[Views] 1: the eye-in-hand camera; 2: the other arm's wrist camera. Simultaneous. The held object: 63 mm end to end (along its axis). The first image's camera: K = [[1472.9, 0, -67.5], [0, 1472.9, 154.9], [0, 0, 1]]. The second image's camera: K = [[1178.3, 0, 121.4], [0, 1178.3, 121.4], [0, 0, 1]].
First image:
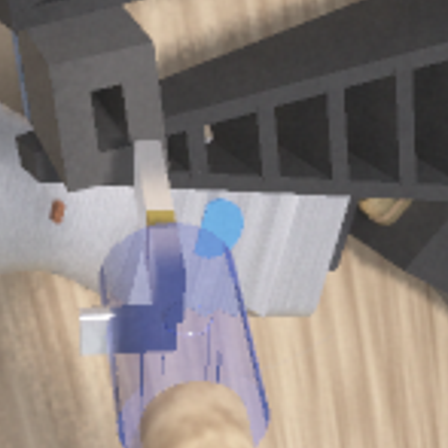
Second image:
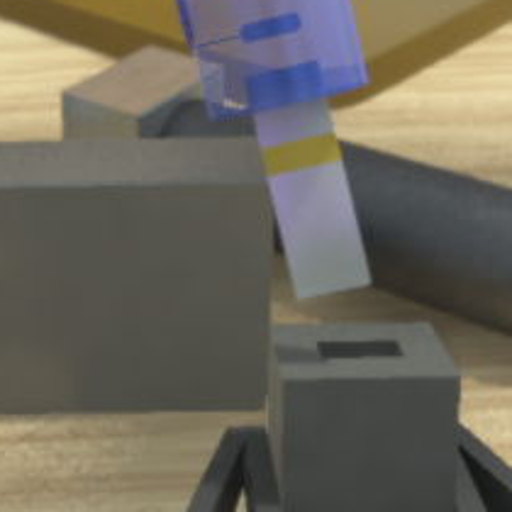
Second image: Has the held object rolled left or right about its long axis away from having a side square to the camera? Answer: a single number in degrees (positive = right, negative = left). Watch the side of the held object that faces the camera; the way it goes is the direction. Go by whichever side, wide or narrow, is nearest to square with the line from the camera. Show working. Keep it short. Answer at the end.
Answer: Across its leading end, its midline runs from (296, 296) to (370, 281)
Square to the camera, that would run from (296, 296) to (370, 281)
So it's rolled about 0°
Final answer: 0

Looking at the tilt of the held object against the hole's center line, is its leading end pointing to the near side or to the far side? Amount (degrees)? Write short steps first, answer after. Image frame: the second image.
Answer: If it were straight, the held object would be seen about 68° from end-on
It's seen about 78° from end-on
Its tail end leans 78 - 68 = 10° to the far side, so its leading end points to the near side
Final answer: 10° to the near side

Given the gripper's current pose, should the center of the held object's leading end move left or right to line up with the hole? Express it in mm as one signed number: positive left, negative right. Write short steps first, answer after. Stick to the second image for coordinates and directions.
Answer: Leading end at (333, 289), hole at (359, 349)
Gap along the axis ≈ 6.8 mm
Pushed straight in, it lands at (332, 357)
Its miss has a component of 27.4 px left
Scale that way ≈ 10.88 px/mm
Offset = 27.4 / 10.88 = 2.5 mm
Final answer: -2.5

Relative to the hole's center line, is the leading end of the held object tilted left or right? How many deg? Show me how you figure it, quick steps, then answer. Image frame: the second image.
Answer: Leading end at (333, 289)
20 mm back along its center line: (282, 76)
If it were straight, that would be at (337, 75)
The difference has a component of 56.2 px left
At about 11.33 px/mm, that's 56.2 / 11.33 = 5.0 mm
Its tail end leans asin(5.0 / 20) = 14° that way, so its leading end points right
Final answer: 14° right

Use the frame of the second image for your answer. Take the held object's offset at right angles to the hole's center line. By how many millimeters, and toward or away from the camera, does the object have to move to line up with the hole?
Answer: 2.2 mm away from the camera.
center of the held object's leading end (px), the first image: (146, 163)
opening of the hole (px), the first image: (110, 118)
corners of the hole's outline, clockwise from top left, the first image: (90, 91), (122, 83), (130, 145), (98, 153)
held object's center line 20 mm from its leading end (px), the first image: (169, 293)
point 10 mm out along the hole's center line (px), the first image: (135, 155)
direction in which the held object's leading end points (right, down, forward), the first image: [0.00, -0.63, 0.78]
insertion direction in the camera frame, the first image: [-0.16, -0.41, 0.90]
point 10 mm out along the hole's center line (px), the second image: (362, 249)
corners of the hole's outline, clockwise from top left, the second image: (315, 341), (396, 340), (405, 357), (321, 358)
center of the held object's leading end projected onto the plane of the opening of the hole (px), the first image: (128, 138)

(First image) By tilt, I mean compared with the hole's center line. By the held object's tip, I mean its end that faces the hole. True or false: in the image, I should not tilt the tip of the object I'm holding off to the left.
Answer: False

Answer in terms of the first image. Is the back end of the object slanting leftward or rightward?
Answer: It slants leftward.

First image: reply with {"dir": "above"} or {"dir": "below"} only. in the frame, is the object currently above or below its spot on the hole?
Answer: {"dir": "below"}

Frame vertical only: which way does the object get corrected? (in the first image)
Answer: Toward the top

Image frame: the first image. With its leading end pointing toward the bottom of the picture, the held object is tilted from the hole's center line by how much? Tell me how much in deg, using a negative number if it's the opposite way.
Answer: -14

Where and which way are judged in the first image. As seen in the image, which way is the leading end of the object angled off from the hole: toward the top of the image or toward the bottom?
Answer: top
